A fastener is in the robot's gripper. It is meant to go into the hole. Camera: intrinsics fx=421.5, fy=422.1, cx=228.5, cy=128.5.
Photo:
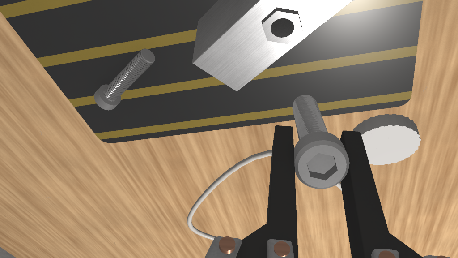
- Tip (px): (304, 106)
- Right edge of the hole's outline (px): (294, 26)
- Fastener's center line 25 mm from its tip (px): (310, 125)
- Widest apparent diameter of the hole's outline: 24 px
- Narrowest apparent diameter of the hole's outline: 19 px
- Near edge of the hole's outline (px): (281, 18)
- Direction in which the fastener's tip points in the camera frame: [0.07, -0.38, 0.92]
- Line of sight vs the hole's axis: 37.2°
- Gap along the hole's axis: 49.3 mm
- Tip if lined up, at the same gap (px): (286, 94)
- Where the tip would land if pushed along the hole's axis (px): (298, 39)
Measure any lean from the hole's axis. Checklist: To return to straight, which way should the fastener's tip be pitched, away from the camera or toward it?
The tip should be pitched 28.1° toward the camera.
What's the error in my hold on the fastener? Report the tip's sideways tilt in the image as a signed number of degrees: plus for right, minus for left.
-2.7°
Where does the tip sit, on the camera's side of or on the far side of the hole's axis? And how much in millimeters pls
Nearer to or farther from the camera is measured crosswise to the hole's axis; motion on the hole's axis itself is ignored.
9.2 mm to the far side
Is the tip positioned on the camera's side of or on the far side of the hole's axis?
Far side
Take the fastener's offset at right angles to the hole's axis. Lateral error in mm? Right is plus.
7.8 mm
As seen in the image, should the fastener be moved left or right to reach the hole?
Left
